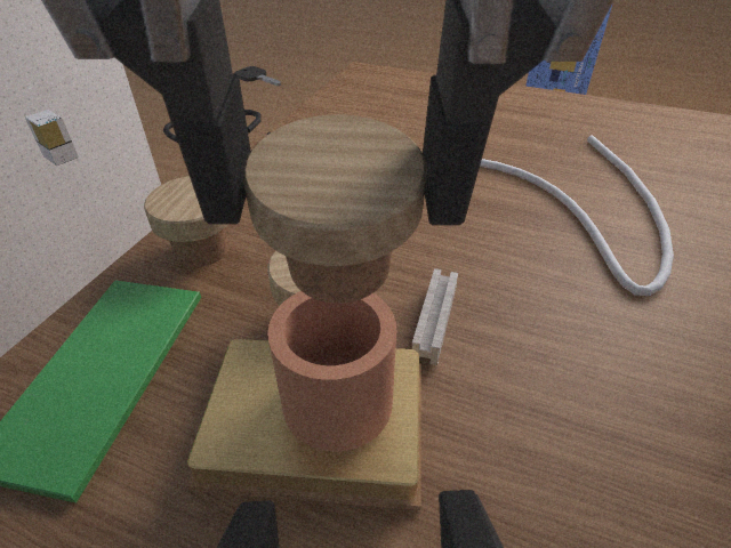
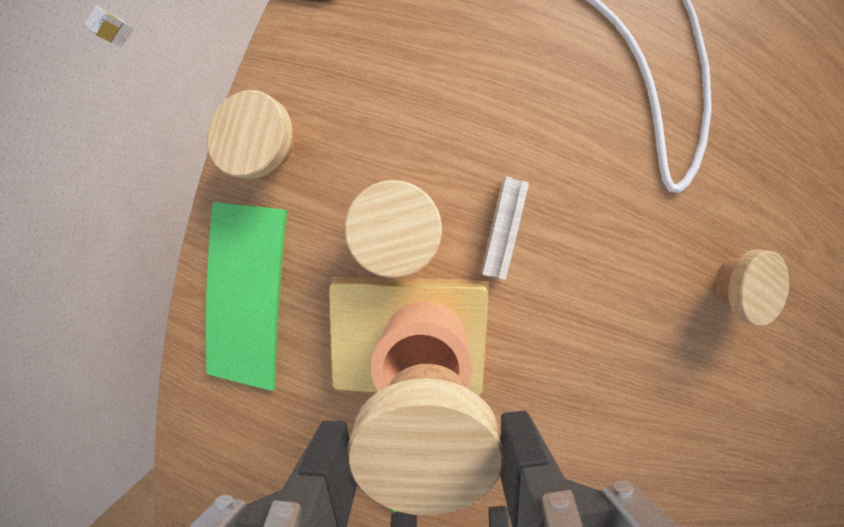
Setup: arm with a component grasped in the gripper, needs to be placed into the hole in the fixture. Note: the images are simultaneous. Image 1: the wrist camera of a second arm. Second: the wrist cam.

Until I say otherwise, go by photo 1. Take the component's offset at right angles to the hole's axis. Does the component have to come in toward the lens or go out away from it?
out

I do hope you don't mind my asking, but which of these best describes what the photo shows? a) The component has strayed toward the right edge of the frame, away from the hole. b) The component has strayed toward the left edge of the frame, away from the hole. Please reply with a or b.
a

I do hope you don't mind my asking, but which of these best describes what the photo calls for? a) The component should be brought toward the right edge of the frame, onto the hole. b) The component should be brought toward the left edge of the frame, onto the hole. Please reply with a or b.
b

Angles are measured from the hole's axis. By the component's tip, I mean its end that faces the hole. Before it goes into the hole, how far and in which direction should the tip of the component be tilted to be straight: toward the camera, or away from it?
7° toward the camera

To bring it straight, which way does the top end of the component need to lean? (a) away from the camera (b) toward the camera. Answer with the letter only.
a
